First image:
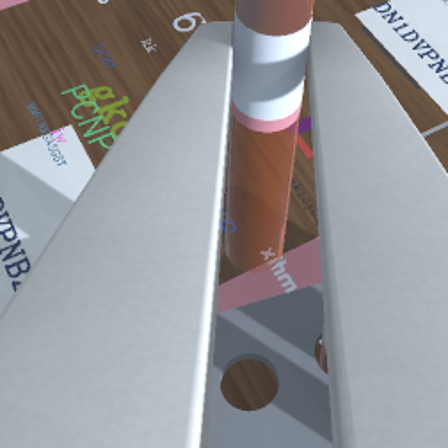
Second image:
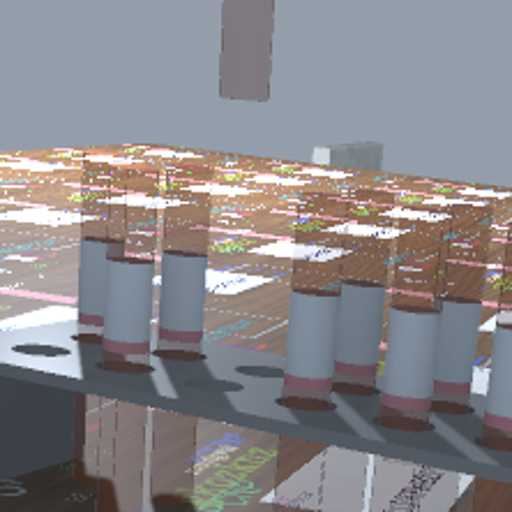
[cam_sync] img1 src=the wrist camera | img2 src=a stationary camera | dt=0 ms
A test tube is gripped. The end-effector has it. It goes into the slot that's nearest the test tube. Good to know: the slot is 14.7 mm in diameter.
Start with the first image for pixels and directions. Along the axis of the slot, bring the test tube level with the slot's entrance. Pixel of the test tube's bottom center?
x=251, y=397
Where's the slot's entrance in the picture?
x=249, y=381
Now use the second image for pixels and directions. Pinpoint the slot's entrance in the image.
x=213, y=385
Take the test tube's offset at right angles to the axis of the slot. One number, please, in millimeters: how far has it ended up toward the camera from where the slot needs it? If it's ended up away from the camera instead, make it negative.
-3 mm
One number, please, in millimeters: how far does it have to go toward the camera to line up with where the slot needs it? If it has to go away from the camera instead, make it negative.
+3 mm
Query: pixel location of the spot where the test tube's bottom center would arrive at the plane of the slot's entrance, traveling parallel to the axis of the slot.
x=224, y=383
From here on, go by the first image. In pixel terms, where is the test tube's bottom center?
x=253, y=249
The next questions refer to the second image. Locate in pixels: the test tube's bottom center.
x=243, y=100
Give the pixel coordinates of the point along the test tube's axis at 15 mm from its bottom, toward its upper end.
x=247, y=28
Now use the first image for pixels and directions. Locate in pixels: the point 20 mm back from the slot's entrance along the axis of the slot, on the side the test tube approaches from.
x=249, y=342
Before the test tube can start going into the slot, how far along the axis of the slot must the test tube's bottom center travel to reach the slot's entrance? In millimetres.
65 mm
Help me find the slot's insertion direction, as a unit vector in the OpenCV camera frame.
[-0.02, 0.73, 0.68]
